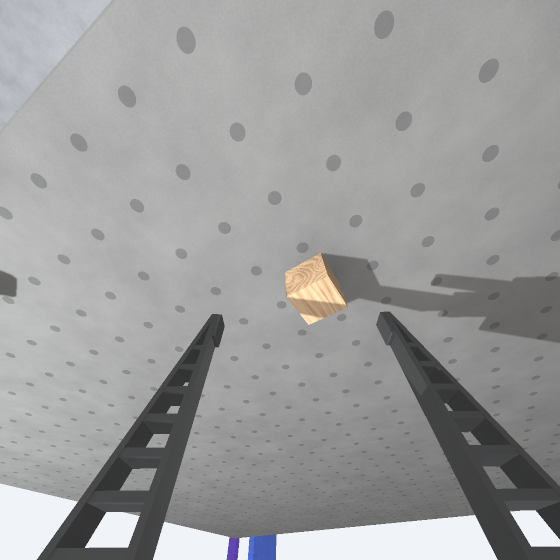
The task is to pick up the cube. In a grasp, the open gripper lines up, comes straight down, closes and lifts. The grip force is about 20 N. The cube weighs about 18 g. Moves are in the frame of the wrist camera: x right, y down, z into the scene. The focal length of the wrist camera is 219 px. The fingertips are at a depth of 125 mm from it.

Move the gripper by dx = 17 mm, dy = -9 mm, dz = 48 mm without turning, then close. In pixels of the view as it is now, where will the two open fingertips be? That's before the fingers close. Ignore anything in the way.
(260, 298) and (371, 296)

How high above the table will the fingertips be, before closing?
10 mm

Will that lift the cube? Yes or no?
No

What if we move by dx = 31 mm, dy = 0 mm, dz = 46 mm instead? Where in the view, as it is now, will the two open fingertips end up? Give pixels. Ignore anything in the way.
(278, 309) and (391, 307)

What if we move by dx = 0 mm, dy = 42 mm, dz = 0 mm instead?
(223, 394) and (377, 392)

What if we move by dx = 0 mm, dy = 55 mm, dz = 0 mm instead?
(223, 416) and (377, 415)
